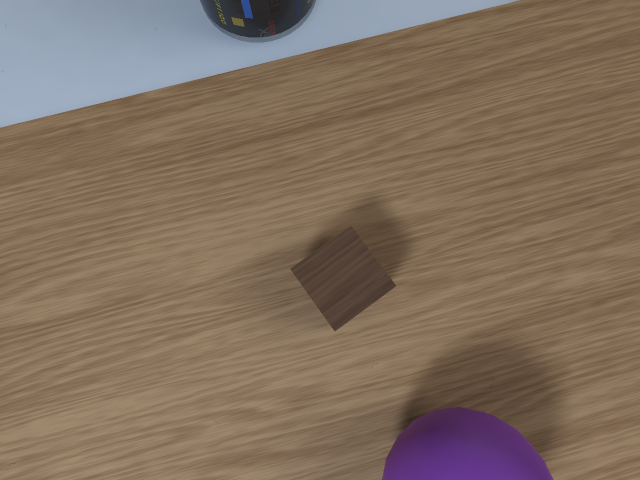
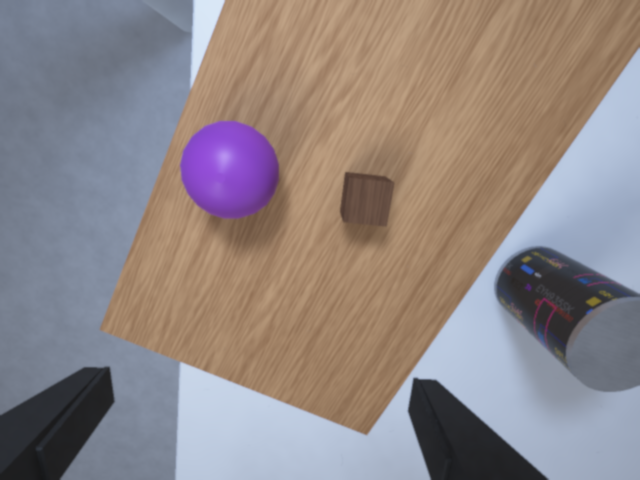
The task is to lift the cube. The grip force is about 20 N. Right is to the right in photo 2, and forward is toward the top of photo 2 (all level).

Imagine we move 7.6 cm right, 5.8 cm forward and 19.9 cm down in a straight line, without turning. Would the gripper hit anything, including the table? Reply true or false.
false
